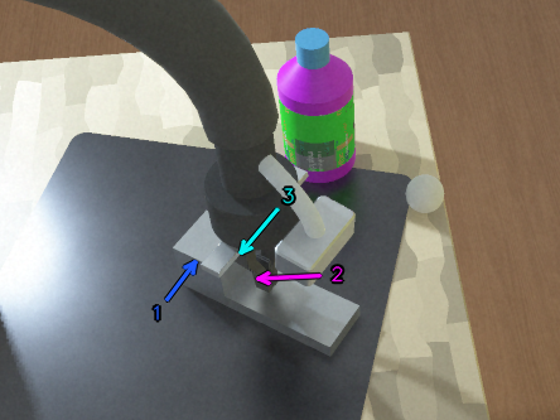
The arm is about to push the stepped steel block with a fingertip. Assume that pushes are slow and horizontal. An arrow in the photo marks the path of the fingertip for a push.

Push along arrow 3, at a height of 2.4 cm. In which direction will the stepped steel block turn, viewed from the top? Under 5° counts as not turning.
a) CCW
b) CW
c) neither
a
